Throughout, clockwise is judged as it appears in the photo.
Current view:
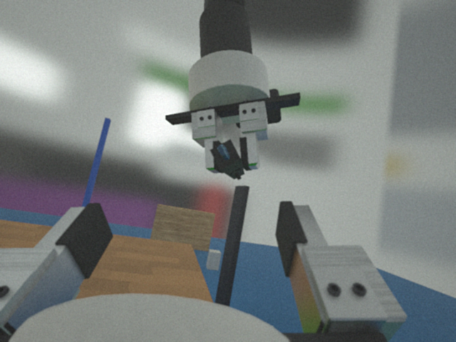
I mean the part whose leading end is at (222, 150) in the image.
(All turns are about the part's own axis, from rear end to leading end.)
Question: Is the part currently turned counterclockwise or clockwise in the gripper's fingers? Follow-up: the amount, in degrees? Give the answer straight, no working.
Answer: 23° counterclockwise
